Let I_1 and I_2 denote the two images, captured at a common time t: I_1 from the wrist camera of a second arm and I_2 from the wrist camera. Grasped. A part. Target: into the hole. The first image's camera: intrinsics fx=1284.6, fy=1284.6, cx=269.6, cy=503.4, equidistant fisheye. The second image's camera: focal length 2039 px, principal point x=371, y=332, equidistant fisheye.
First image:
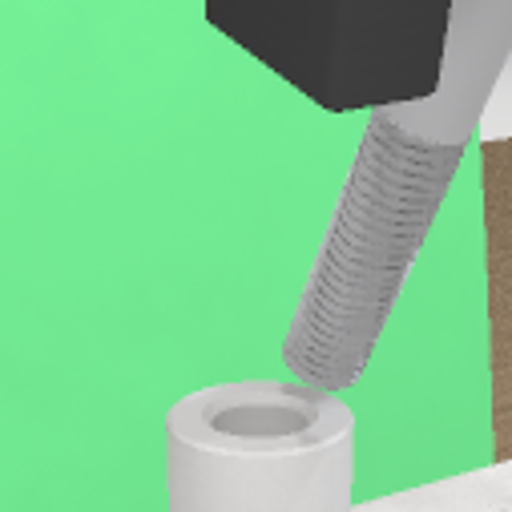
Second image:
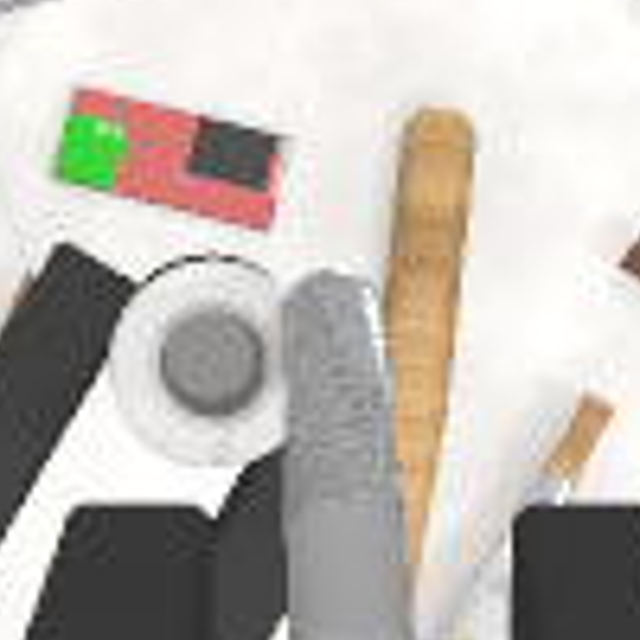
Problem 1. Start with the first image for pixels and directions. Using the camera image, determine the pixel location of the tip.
x=322, y=359

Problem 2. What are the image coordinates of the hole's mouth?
x=259, y=413

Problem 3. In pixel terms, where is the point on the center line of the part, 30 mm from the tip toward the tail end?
x=428, y=108

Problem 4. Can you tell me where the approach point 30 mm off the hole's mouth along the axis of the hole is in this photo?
x=260, y=67

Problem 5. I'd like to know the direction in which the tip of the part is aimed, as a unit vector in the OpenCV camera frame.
[-0.24, 0.56, 0.79]

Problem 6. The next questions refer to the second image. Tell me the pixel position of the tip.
x=332, y=310

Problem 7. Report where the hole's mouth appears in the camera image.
x=213, y=364

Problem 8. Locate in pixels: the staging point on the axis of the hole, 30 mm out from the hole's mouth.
x=217, y=377

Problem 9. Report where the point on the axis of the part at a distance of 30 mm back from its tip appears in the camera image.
x=346, y=545

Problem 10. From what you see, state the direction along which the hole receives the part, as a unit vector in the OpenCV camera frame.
[-0.09, -0.01, 1.00]

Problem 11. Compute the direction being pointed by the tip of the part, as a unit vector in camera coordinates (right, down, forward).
[-0.05, -0.52, 0.85]

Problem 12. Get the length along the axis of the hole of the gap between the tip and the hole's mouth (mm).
2.0 mm

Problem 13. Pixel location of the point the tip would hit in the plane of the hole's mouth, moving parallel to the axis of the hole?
x=330, y=310

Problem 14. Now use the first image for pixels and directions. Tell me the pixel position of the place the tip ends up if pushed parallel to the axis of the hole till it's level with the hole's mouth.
x=322, y=379

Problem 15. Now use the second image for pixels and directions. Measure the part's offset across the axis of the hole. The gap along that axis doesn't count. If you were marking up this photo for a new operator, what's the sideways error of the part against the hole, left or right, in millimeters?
Right, 9.2 mm

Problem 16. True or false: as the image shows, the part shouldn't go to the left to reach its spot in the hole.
False

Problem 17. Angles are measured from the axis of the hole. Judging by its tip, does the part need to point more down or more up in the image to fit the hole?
down

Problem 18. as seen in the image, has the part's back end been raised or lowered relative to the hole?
it's been lowered.

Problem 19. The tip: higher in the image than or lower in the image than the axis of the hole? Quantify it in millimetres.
higher, 4.3 mm

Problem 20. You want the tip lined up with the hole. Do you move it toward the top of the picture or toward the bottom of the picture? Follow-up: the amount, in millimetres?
down, 4.3 mm

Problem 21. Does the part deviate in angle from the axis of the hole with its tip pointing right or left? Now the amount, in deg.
right, 1.6°

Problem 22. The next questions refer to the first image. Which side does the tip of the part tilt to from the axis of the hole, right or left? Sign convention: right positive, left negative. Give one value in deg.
-14.3

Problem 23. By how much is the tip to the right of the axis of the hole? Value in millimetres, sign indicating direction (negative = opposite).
5.5
